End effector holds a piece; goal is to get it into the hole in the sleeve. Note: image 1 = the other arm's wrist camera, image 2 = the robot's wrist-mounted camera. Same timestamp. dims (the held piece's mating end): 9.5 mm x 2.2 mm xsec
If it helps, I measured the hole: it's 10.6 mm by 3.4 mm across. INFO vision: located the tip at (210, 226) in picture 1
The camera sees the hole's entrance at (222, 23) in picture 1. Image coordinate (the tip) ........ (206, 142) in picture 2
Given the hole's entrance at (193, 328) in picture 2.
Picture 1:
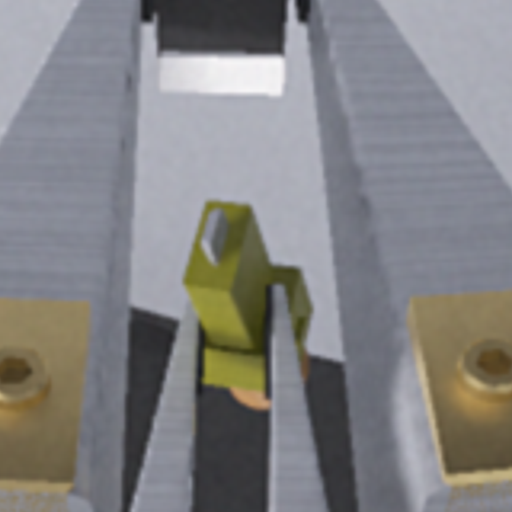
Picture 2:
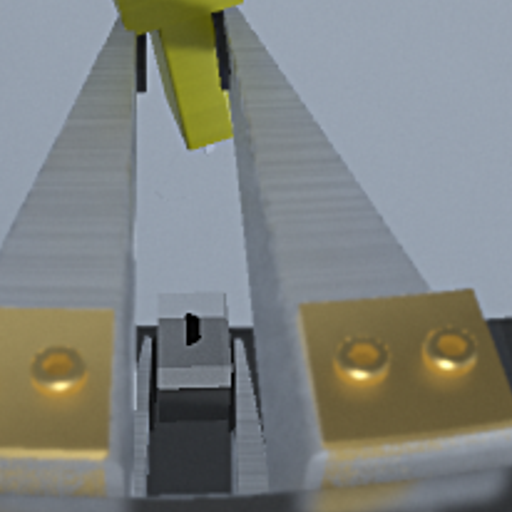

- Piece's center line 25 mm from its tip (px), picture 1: (234, 284)
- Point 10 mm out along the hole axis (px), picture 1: (222, 63)
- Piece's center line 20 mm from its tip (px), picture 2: (187, 62)
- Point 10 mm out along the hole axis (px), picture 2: (193, 301)
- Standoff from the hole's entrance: 59.6 mm
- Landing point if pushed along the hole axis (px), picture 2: (201, 336)
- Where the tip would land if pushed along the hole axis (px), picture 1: (209, 37)
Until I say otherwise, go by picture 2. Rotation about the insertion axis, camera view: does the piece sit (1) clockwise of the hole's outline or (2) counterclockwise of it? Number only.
2
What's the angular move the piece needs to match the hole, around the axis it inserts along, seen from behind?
12 degrees clockwise
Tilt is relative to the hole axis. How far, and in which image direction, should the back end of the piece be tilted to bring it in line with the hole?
11° to the right
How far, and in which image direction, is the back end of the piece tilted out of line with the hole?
11° to the left
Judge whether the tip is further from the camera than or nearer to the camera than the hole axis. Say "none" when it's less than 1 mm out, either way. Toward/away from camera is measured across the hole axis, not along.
Nearer
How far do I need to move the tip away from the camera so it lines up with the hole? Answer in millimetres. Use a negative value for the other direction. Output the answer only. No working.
2.5
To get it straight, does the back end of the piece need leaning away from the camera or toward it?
Away from the camera
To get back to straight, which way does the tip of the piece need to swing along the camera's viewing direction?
Toward the camera
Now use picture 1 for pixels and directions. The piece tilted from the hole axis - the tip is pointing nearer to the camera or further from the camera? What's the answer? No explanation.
Further
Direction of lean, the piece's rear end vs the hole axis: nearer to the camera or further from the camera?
Nearer
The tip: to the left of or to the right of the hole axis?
Left
